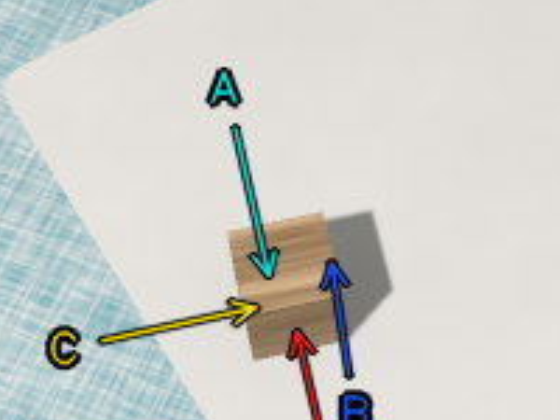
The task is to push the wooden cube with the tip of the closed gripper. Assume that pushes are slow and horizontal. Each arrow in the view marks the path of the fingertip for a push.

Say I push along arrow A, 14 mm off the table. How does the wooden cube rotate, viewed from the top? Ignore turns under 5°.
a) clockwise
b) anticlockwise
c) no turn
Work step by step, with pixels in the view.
The push goes from (235, 127) to (268, 275).
In the view, it goes mostly down.
The center of mass is at (287, 286). Projected to the push's height, it's at (287, 281).
The push's line passes left of the center of mass.
Pushing down, left of the center of mass, turns it counterclockwise.
Answer: b
